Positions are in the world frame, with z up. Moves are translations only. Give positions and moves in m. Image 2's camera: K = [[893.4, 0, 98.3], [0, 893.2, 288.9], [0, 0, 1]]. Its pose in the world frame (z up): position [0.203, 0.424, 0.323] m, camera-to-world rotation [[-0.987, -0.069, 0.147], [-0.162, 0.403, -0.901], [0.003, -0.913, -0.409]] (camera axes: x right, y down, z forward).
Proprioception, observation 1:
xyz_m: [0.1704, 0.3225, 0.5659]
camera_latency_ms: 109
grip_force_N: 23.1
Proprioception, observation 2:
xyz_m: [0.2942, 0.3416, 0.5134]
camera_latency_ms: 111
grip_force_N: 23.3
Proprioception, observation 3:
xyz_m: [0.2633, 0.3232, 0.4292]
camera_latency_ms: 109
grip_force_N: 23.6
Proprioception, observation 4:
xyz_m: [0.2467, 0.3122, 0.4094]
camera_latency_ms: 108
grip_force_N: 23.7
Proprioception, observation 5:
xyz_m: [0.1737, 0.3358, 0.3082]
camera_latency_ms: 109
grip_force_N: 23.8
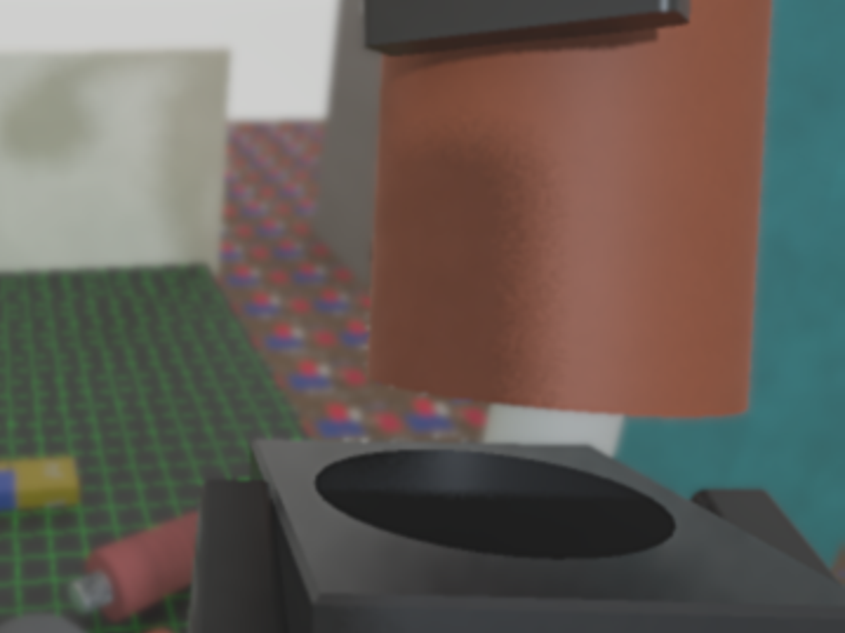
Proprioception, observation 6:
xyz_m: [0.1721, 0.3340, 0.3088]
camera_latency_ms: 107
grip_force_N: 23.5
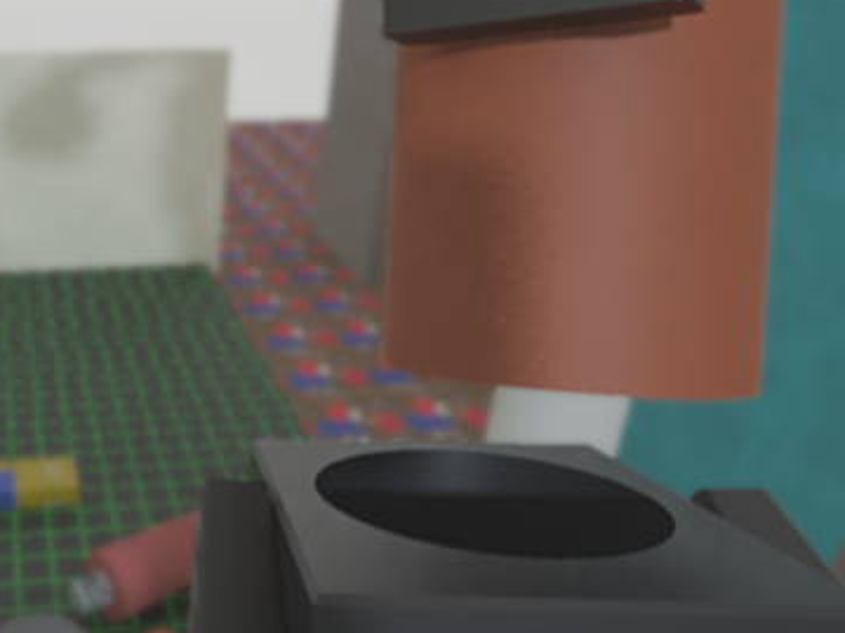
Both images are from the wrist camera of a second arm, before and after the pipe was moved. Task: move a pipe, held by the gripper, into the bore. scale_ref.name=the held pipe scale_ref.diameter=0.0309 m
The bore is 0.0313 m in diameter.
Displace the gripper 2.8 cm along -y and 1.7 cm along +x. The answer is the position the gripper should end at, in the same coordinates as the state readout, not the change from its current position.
[0.1891, 0.3060, 0.3088]
